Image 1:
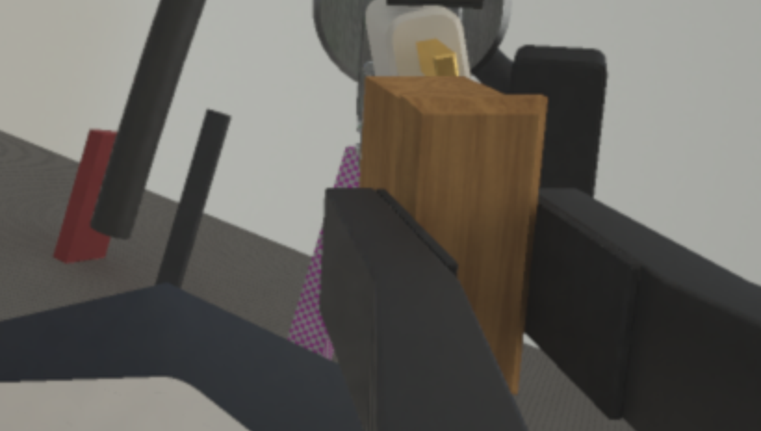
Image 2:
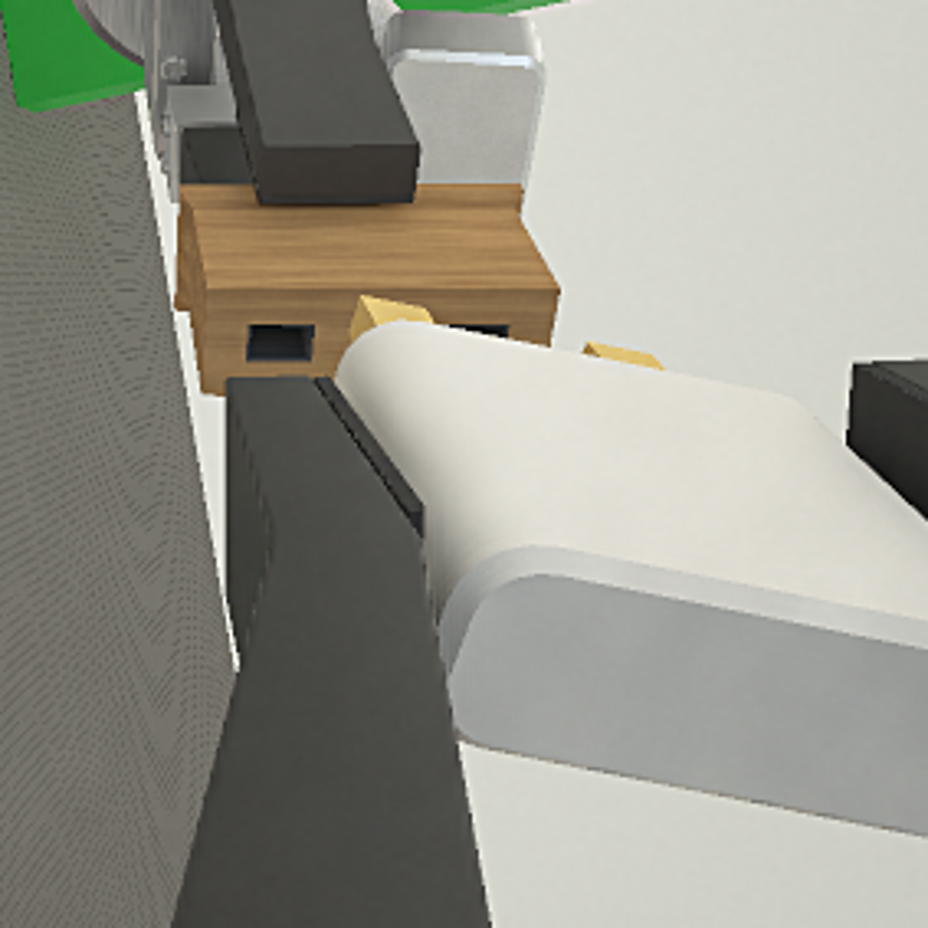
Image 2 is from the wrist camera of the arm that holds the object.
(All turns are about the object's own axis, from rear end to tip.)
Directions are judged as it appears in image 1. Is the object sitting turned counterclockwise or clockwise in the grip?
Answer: counterclockwise
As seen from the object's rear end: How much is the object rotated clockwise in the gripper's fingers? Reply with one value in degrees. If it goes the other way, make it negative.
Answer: 13
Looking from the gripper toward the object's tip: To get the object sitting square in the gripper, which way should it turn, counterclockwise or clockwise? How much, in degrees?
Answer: counterclockwise, 13°
